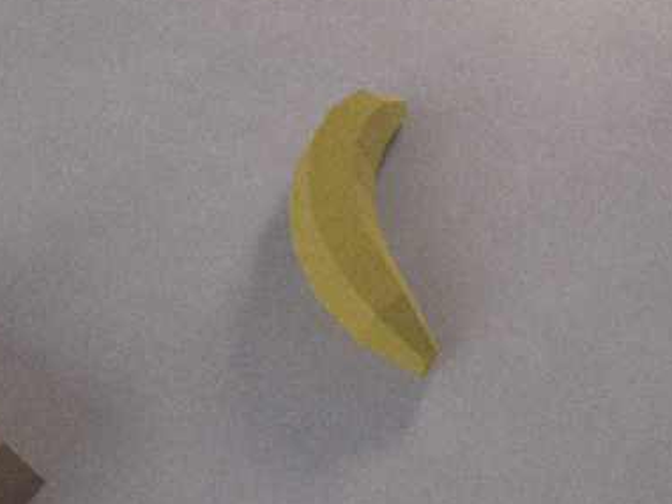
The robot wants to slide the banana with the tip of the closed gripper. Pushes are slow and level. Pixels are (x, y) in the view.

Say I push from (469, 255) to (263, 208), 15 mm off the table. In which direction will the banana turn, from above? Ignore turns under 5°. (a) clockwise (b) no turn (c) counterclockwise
a
